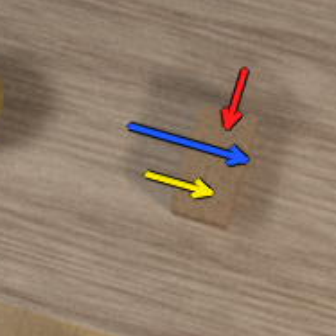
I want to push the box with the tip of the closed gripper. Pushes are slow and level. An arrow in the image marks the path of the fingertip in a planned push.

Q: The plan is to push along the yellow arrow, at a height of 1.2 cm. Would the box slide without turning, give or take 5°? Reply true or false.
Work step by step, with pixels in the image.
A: The push goes from [147, 174] to [209, 192].
In the image, it goes mostly right.
The center of mass is at [214, 167].
The push's line passes below the center of mass.
Pushing right, below the center of mass, turns it counterclockwise.
Answer: false
